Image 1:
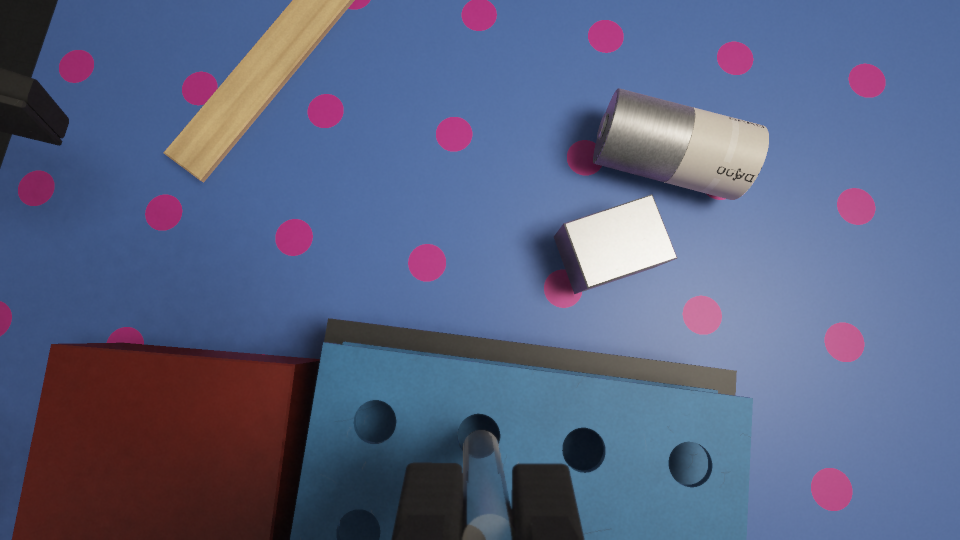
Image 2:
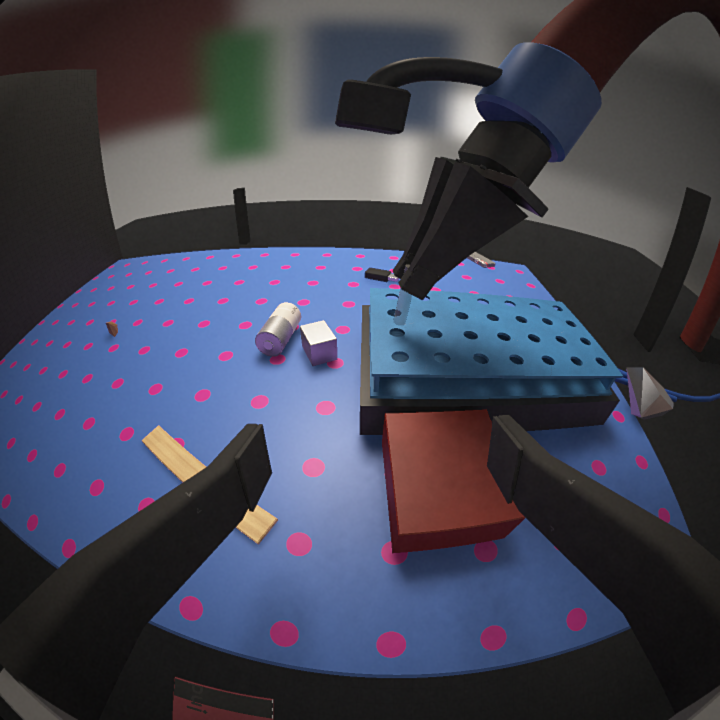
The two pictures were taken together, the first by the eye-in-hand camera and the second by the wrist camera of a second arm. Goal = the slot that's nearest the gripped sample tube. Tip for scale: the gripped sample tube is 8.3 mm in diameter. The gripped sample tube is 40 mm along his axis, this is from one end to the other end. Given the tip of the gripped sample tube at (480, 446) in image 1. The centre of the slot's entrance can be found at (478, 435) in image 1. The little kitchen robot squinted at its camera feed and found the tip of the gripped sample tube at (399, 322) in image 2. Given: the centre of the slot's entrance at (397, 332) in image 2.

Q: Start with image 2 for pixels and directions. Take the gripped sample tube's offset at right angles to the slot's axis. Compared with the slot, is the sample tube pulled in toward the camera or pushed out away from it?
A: Pushed out
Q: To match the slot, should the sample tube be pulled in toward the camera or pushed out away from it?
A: Pulled in
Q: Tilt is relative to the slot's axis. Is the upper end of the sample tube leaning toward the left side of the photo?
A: No
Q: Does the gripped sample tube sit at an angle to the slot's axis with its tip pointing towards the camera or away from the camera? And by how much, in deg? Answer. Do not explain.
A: Towards, 3.8°
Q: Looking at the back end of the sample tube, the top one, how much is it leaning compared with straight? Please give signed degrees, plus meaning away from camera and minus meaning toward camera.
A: +3.8°
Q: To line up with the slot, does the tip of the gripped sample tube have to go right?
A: No
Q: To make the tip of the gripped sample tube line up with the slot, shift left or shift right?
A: Left
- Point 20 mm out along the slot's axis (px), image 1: (478, 455)
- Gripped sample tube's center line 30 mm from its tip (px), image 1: (486, 509)
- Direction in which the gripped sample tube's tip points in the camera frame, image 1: [-0.02, 0.01, 1.00]
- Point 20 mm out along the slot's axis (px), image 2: (399, 306)
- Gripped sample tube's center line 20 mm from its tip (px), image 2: (405, 295)
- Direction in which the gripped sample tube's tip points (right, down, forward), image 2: [-0.16, 0.80, 0.58]
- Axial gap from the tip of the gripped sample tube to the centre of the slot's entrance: 7 mm
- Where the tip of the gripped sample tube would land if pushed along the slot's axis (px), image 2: (398, 332)
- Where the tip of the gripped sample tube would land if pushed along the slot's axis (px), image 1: (480, 439)
